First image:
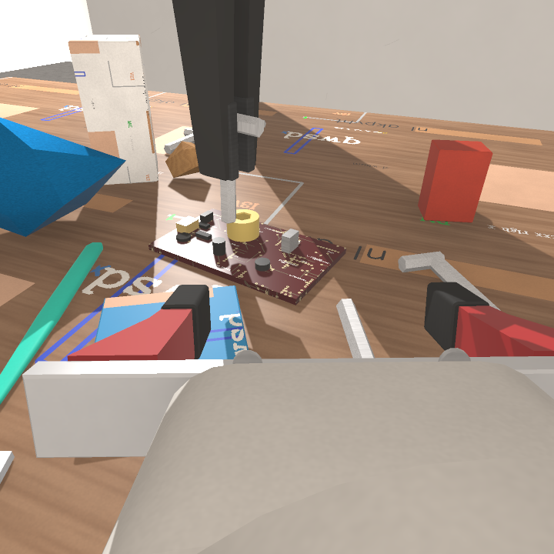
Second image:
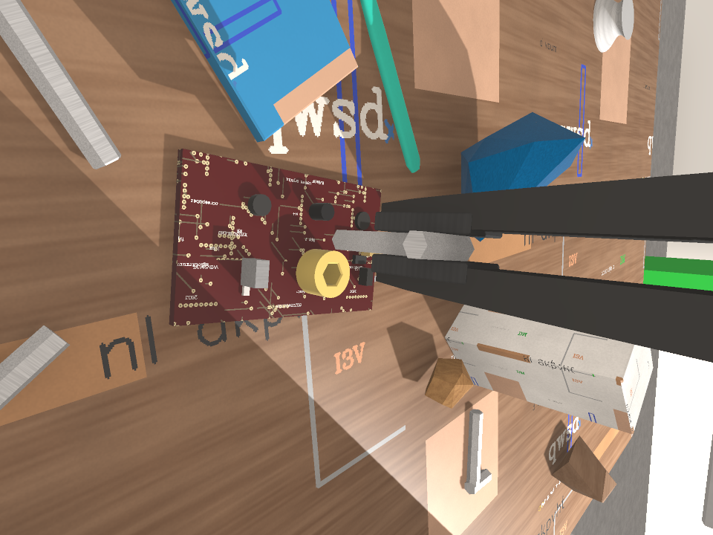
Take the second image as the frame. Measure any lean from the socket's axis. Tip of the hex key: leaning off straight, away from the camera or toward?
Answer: Away
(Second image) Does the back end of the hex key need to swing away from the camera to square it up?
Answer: Yes
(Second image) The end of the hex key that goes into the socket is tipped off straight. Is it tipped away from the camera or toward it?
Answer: away
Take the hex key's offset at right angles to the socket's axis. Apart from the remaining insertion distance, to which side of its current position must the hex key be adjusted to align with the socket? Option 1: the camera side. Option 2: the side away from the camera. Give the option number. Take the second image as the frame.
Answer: 2
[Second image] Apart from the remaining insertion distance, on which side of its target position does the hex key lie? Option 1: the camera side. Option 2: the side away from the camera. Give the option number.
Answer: 1
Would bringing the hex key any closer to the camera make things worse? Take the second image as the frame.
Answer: Yes
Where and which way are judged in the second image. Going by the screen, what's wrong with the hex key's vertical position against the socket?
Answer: It's high
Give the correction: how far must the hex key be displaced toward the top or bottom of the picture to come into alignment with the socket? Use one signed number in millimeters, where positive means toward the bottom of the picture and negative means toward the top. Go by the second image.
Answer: +12.2 mm
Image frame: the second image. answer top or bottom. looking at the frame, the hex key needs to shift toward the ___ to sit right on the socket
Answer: bottom
